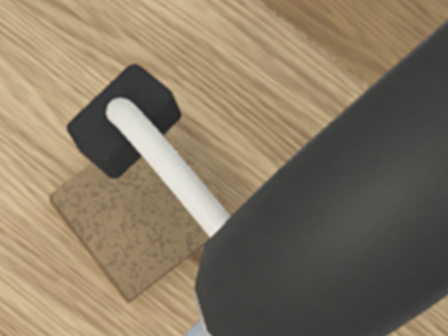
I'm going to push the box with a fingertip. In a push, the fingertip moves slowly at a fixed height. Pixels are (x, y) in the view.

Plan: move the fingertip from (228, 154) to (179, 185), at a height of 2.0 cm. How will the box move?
It slides along with almost no turn.

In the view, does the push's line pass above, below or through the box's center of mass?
Through it

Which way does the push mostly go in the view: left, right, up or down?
left
